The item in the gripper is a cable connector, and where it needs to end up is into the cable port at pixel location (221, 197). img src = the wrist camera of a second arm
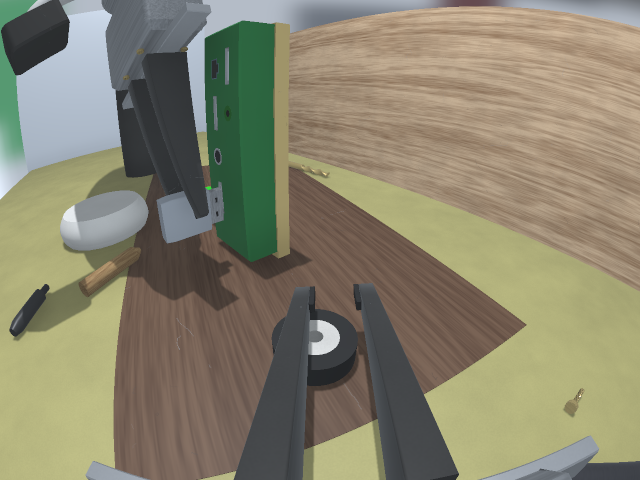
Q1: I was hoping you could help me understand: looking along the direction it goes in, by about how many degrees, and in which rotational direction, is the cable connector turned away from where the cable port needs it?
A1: 6° clockwise
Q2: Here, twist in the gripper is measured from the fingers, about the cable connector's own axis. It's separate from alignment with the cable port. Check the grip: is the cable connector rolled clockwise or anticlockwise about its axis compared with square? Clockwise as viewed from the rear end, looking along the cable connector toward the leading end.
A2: Clockwise
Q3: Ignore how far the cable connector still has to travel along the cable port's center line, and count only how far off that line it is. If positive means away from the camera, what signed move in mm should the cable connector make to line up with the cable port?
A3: +13 mm
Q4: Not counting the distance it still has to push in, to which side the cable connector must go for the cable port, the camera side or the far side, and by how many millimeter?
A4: To the far side, 13 mm.
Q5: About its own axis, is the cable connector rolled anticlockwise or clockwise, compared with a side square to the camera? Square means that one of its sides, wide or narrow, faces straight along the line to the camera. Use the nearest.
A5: Clockwise
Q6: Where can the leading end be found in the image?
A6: [221, 203]
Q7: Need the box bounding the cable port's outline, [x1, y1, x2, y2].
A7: [218, 181, 224, 213]
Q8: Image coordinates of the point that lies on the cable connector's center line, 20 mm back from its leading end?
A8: [194, 211]
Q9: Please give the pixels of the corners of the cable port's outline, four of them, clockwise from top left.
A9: [218, 181], [221, 182], [224, 213], [221, 211]
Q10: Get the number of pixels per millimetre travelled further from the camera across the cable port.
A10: 0.5
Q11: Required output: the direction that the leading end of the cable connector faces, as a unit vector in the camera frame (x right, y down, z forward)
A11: [0.71, -0.31, 0.63]
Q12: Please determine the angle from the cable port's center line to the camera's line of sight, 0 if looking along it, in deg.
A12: 67°
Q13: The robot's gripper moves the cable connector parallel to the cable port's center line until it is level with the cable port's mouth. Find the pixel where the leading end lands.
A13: [229, 201]
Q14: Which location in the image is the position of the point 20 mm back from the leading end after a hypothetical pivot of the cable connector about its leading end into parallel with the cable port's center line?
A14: [194, 211]
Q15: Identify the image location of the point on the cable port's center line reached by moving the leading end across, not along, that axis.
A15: [213, 199]
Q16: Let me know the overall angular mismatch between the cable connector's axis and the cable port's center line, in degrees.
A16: 1°
